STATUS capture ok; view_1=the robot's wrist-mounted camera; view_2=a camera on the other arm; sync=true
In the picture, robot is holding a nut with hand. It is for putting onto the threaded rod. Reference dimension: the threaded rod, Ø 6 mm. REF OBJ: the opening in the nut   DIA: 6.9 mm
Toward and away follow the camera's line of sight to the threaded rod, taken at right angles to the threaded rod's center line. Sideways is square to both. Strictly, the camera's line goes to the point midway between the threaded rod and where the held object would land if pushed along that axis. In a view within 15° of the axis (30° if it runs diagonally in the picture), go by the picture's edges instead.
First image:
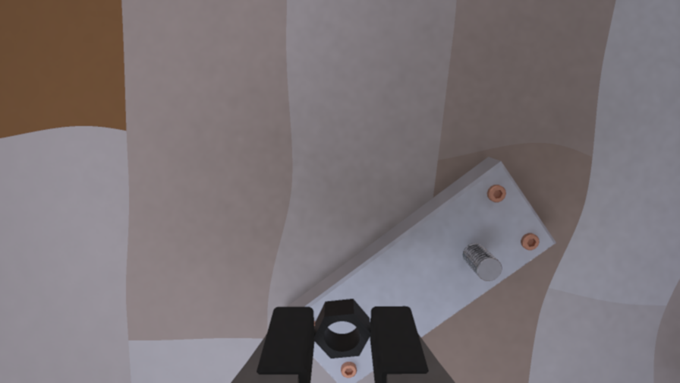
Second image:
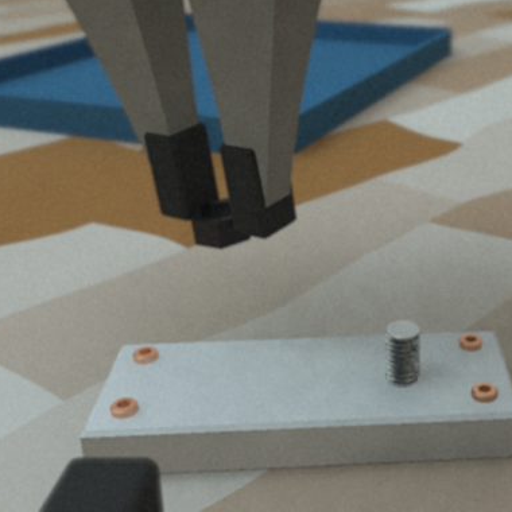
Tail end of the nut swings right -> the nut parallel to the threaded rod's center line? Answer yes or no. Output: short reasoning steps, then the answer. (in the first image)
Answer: Leading end at (342, 319)
10 mm back along its center line: (342, 355)
If it were straight, that would be at (345, 351)
The difference has a component of 4.6 px left
At about 5.62 px/mm, that's 4.6 / 5.62 = 0.8 mm
Its tail end leans asin(0.8 / 10) = 5° that way, so its leading end points right
Answer: yes

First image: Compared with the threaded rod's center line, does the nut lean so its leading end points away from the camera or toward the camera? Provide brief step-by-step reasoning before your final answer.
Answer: Leading end at (342, 319)
10 mm back along its center line: (342, 355)
If it were straight, that would be at (345, 351)
The difference has a component of 2.7 px away from the camera
At about 5.07 px/mm, that's 2.7 / 5.07 = 0.5 mm
Its tail end leans asin(0.5 / 10) = 3° that way, so its leading end points toward the camera
Answer: toward
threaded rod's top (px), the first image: (489, 269)
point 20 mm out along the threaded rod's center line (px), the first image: (538, 319)
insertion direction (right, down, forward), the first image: [-0.05, -0.23, 0.97]
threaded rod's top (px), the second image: (402, 328)
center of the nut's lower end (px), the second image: (225, 236)
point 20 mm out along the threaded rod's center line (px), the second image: (402, 216)
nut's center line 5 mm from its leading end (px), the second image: (220, 210)
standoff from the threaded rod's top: 10.2 mm
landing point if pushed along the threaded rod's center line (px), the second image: (229, 288)
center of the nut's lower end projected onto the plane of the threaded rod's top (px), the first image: (339, 294)
